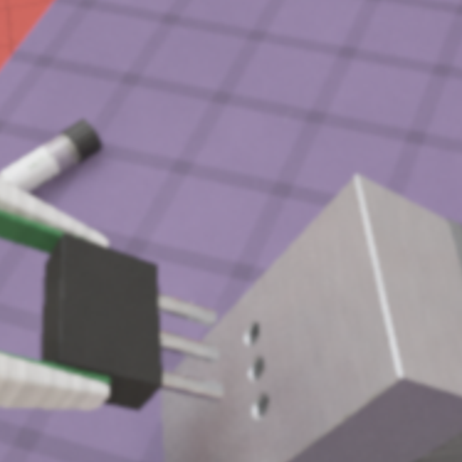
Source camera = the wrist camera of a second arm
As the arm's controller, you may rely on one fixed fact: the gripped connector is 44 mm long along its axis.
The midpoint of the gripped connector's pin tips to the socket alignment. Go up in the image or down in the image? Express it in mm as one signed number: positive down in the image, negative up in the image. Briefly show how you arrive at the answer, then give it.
Leading end at (215, 354), socket at (256, 368)
Gap along the axis ≈ 13.3 mm
Pushed straight in, it lands at (257, 366)
Its miss has a component of 2.1 px up in the image
Scale that way ≈ 3.6 px/mm
Offset = 2.1 / 3.6 = 0.6 mm
So: 0.6
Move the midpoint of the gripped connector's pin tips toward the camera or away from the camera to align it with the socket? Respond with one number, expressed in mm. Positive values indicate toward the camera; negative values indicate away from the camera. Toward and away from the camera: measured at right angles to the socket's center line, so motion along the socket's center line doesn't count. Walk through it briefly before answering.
Leading end at (215, 354), socket at (256, 368)
Gap along the axis ≈ 13.3 mm
Pushed straight in, it lands at (257, 366)
Its miss has a component of 0.5 px toward the camera
Scale that way ≈ 1.79 px/mm
Offset = 0.5 / 1.79 = 0.3 mm
So: -0.3
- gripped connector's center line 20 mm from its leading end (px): (145, 335)
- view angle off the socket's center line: 60 deg
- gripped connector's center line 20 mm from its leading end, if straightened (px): (145, 335)
